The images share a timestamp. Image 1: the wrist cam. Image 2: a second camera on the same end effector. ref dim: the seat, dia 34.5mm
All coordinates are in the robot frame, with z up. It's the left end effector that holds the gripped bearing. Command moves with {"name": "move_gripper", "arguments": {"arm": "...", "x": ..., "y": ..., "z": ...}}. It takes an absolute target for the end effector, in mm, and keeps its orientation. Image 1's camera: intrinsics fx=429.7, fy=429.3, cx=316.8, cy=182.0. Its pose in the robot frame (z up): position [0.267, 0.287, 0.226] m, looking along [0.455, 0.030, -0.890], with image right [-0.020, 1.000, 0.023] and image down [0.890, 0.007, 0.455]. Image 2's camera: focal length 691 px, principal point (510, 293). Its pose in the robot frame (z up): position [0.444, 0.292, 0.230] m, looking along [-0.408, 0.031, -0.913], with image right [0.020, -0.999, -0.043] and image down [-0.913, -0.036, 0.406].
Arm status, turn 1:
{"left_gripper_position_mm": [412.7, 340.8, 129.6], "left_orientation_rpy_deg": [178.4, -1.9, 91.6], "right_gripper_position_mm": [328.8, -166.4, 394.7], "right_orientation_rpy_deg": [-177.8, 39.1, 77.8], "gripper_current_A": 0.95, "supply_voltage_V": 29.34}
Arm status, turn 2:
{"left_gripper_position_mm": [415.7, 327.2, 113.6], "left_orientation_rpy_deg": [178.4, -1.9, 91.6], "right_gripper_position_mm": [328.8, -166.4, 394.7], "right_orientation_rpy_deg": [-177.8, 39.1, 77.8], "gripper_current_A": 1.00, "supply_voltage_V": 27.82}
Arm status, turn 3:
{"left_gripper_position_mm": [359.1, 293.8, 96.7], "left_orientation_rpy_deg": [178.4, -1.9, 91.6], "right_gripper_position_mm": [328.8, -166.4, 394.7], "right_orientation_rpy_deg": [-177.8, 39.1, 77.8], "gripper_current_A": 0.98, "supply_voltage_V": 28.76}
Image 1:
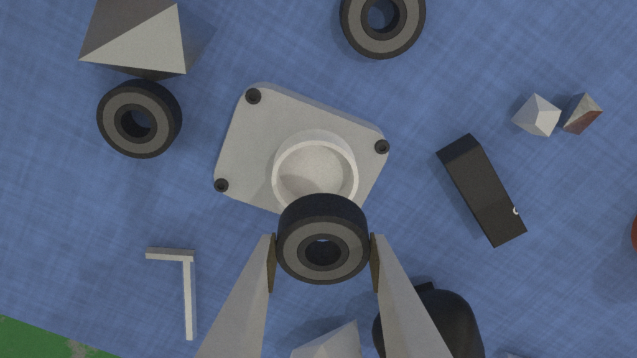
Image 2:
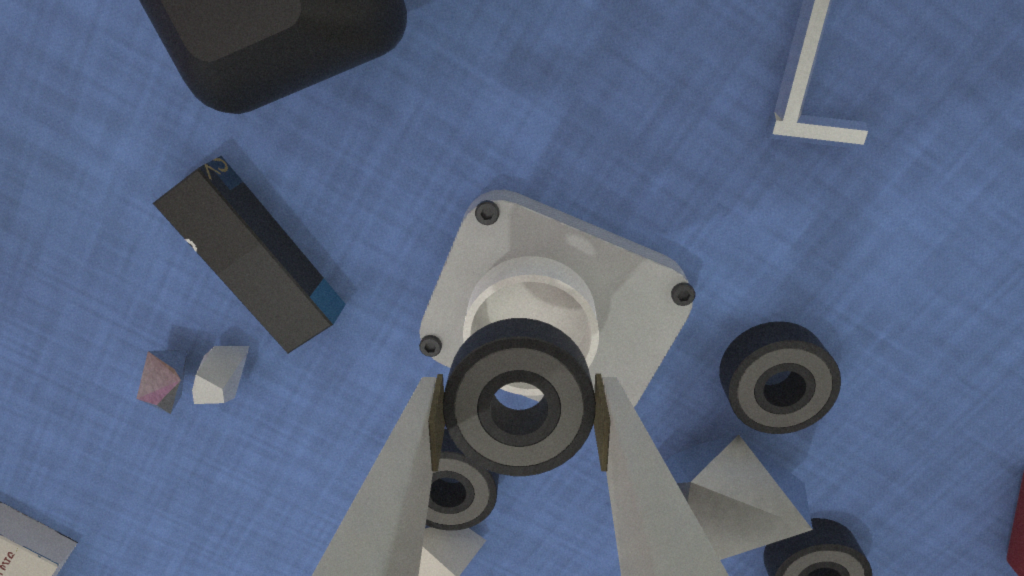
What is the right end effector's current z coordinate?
394.7 mm
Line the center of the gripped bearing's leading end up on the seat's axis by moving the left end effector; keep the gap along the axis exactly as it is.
{"name": "move_gripper", "arguments": {"arm": "left", "x": 355.2, "y": 291.5, "z": 96.7}}
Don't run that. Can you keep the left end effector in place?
{"name": "move_gripper", "arguments": {"arm": "left", "x": 359.1, "y": 293.8, "z": 96.7}}
